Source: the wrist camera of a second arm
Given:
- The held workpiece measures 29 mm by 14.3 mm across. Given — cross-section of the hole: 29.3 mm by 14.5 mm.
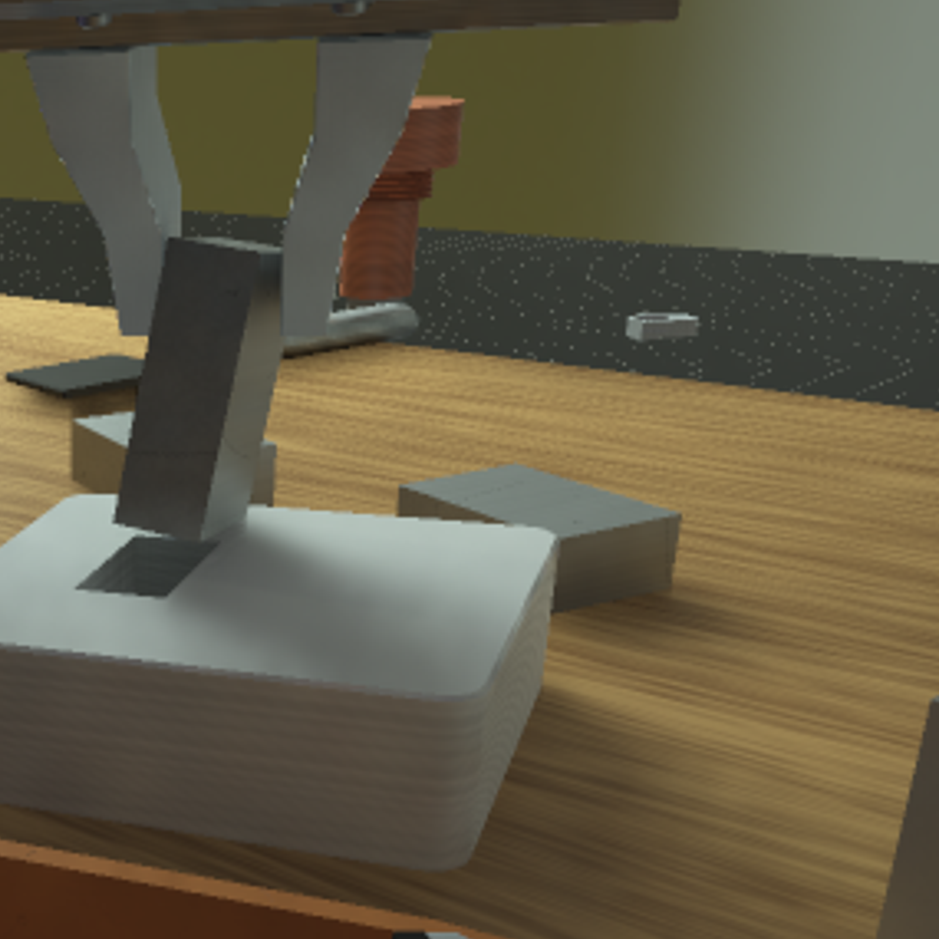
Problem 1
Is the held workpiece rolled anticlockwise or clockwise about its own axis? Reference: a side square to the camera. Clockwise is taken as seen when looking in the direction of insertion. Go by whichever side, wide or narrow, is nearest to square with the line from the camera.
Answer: clockwise
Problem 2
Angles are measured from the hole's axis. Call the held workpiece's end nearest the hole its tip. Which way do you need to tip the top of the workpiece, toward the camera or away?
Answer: toward
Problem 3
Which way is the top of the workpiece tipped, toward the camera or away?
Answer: away
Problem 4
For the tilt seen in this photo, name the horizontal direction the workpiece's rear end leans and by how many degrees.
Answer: Right, 10°
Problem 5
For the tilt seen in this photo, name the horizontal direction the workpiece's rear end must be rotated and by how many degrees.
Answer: Left, 10°
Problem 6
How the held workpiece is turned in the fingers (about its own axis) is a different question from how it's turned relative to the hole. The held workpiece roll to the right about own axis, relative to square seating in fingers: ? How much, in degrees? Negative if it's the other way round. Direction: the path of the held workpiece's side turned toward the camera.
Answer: -8
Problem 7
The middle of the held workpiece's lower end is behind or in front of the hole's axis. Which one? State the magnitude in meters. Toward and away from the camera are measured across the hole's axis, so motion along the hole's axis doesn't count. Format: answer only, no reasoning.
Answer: behind, 0.0135 m
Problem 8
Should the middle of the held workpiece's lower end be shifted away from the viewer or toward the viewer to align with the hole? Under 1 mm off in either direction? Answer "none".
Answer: toward
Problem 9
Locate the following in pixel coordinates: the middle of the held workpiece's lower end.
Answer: [181, 520]
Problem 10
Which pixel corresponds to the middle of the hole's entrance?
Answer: [149, 565]
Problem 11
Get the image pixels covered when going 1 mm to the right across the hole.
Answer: 6.4
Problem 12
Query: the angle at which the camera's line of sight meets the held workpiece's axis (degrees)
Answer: 80°
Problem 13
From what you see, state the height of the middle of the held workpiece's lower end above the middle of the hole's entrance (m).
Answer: 0.0032 m
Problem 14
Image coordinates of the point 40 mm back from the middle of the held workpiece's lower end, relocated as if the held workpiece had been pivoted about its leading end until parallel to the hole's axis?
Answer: [188, 267]
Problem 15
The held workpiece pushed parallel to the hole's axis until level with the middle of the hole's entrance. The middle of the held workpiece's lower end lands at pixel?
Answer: [180, 539]
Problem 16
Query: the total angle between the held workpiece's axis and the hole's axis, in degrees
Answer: 12°
